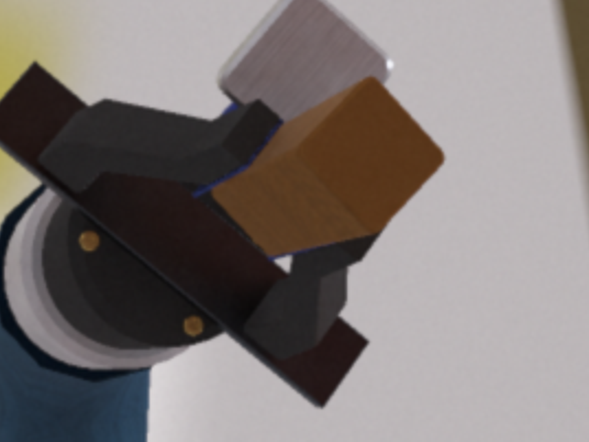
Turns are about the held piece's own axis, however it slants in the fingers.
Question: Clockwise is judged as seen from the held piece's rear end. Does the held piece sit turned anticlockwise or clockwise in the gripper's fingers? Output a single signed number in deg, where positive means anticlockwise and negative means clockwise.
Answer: 6.8
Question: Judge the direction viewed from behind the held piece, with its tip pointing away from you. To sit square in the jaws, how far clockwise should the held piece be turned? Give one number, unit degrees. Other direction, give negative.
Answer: 6.8
